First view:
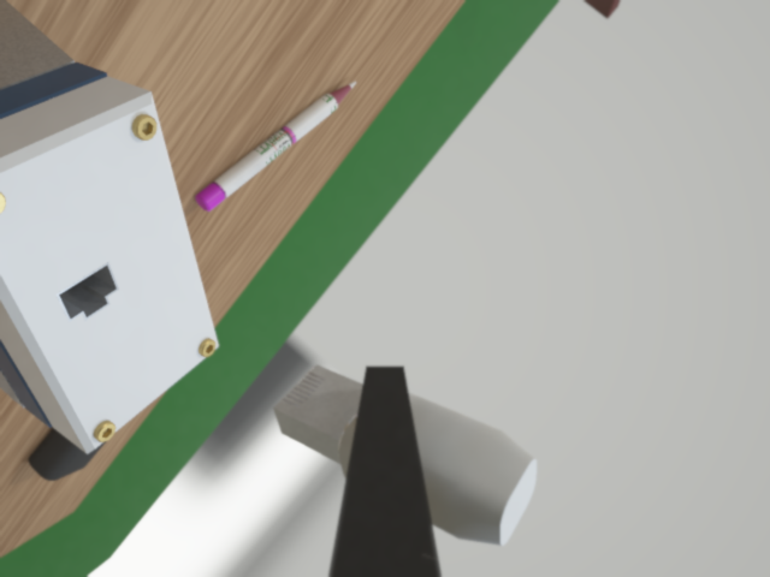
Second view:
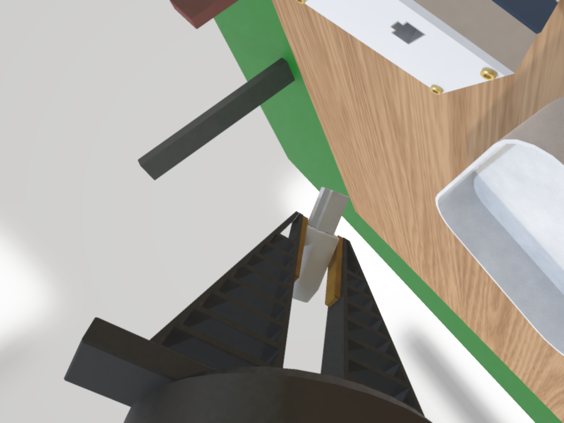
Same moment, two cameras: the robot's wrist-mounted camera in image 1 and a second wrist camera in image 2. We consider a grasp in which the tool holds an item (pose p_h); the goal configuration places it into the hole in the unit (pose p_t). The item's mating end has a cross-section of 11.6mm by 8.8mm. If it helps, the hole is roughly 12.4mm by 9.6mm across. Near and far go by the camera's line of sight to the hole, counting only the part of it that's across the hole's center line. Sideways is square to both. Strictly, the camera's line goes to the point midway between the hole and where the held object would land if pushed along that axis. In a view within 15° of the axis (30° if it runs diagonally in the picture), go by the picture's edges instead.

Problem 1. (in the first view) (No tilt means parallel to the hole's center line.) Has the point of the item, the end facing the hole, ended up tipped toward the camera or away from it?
Away from it

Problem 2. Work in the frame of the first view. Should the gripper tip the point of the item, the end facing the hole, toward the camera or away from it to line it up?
Toward the camera

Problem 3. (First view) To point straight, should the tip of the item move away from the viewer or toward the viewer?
toward

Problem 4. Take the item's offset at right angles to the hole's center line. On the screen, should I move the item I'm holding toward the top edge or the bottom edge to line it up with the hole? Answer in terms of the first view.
bottom

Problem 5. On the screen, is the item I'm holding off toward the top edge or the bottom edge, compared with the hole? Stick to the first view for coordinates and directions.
top

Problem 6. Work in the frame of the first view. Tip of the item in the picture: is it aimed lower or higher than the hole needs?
lower

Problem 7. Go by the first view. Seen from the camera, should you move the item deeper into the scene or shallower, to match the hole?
Deeper

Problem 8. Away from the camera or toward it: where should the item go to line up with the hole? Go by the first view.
Away from it
